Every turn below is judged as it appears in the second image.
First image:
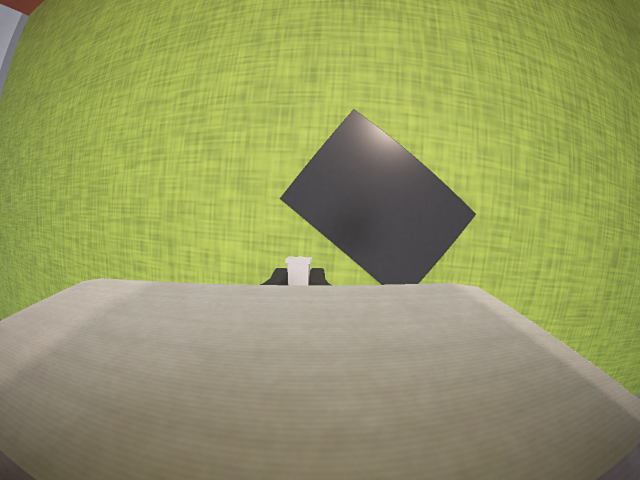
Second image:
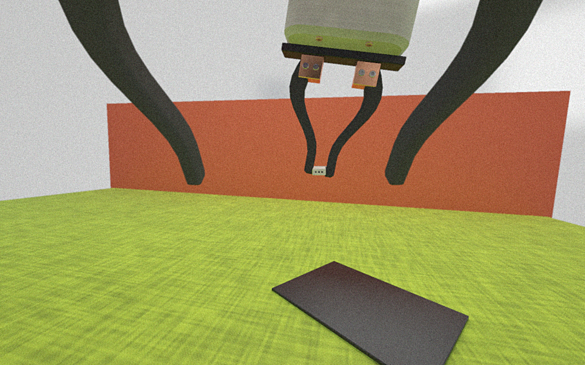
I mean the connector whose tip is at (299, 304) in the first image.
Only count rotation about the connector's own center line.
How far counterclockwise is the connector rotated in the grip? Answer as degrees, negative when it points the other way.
11
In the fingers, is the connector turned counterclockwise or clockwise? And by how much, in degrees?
Counterclockwise, 11°
